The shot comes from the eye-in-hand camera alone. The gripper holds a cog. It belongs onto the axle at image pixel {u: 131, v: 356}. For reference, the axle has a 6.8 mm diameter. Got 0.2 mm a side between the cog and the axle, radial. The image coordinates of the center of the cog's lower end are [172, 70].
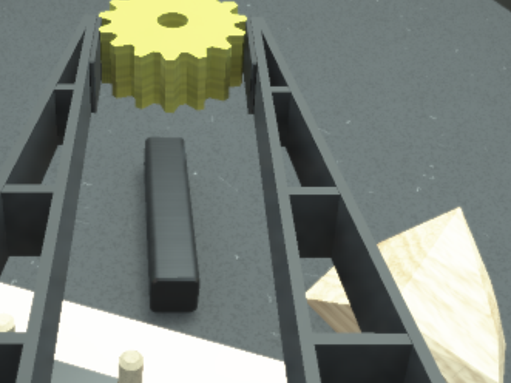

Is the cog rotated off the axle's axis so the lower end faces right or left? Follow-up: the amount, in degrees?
Right, 3°
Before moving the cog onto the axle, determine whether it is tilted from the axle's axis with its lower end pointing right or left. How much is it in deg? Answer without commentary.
Right, 3°
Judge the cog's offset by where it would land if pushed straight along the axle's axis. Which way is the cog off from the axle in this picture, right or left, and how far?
Right, 5.7 mm
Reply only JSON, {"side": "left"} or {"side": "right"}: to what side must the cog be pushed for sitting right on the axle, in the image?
{"side": "left"}
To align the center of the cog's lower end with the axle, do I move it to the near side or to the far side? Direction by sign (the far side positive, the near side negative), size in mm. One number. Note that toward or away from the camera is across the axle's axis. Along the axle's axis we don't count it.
-14.2
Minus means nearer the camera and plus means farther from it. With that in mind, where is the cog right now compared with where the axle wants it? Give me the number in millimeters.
+14.2 mm
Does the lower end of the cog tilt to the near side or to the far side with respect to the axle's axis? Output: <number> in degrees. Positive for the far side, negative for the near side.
1
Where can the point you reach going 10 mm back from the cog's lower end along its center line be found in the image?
[172, 34]
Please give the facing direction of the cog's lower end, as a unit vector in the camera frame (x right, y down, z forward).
[-0.03, 0.87, 0.50]
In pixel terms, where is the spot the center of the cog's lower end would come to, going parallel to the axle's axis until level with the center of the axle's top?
[154, 316]
